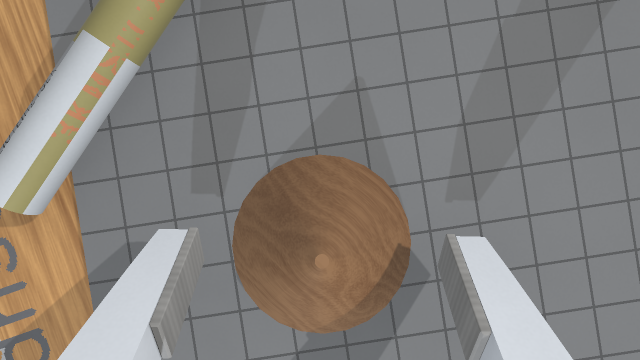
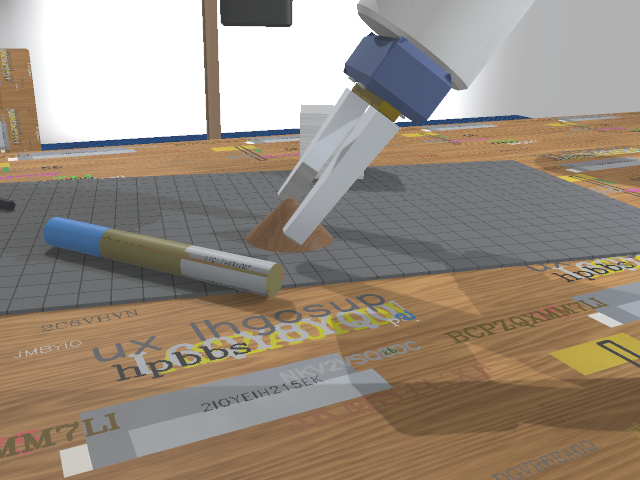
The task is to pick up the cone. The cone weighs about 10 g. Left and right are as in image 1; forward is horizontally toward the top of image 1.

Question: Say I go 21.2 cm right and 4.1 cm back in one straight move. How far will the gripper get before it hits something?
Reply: About 1.6 cm
